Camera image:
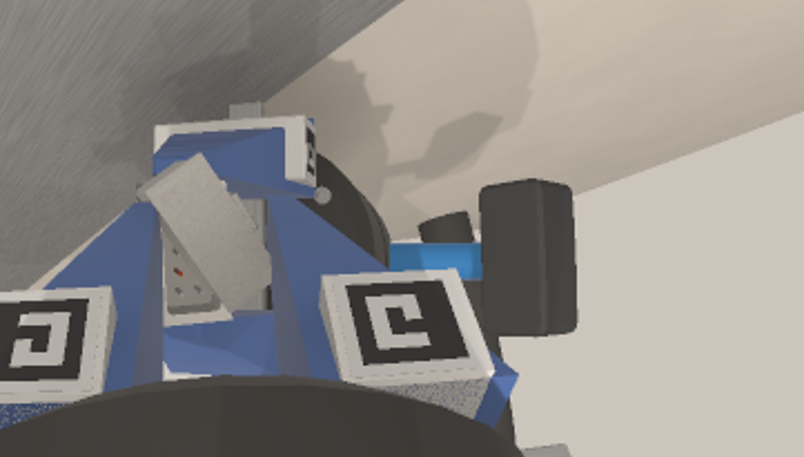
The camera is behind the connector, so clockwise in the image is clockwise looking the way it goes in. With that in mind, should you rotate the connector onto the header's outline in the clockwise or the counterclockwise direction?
Rotate it in the clockwise direction.
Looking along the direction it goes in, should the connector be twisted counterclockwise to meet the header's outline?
No.
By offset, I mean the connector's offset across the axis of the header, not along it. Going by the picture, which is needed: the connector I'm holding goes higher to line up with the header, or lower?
lower
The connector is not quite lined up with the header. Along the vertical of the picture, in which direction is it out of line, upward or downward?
Upward
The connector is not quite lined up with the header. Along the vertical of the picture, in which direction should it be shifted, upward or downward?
Downward
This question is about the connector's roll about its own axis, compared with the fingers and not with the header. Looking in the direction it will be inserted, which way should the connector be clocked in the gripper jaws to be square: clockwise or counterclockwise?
Clockwise
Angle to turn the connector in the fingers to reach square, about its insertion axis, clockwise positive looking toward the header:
+32°
